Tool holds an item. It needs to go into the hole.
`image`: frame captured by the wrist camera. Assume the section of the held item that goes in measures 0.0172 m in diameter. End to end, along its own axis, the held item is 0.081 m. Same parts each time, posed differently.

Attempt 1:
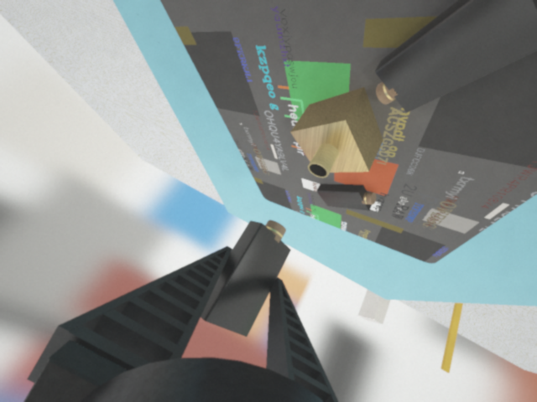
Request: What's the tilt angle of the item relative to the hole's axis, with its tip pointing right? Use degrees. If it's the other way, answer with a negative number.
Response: -1

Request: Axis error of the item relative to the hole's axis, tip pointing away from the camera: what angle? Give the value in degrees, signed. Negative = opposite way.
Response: +1

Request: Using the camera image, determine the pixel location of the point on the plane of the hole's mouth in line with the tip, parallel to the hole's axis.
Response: [311, 165]

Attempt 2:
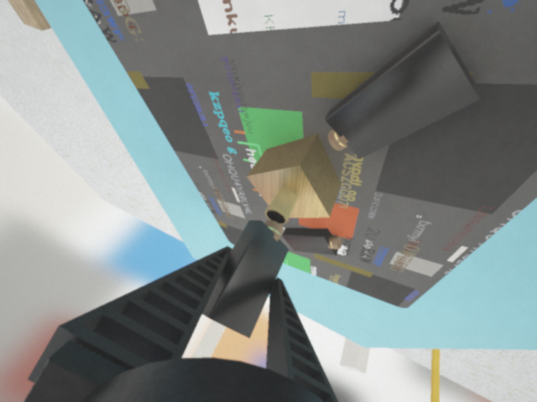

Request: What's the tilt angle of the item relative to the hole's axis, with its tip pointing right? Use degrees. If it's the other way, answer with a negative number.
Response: -1

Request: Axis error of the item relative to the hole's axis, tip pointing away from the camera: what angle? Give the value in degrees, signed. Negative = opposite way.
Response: -3

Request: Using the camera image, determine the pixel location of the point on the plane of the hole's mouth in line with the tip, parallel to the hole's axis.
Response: [277, 220]
